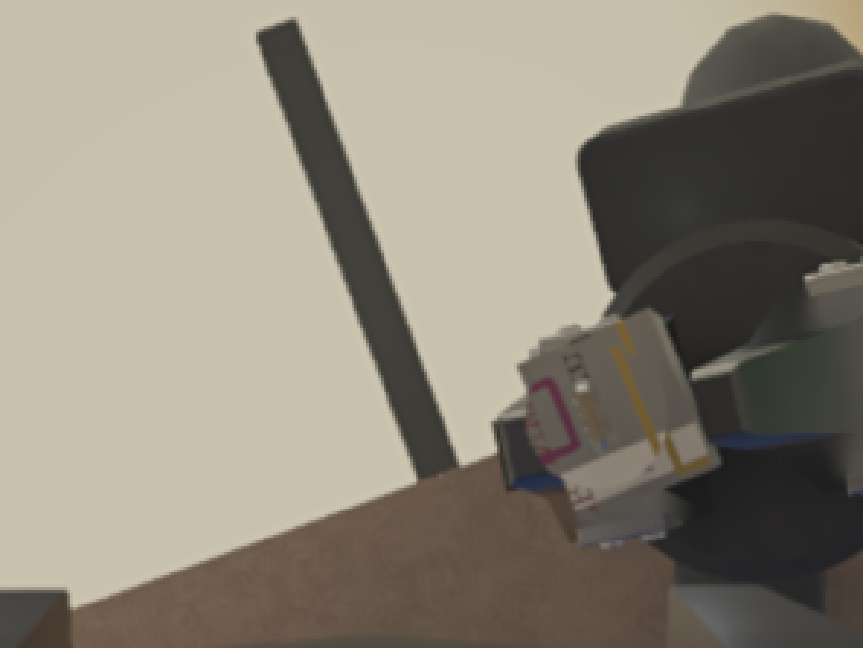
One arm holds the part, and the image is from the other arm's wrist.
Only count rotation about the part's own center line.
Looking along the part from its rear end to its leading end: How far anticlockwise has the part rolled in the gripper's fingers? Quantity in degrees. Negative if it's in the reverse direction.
-11
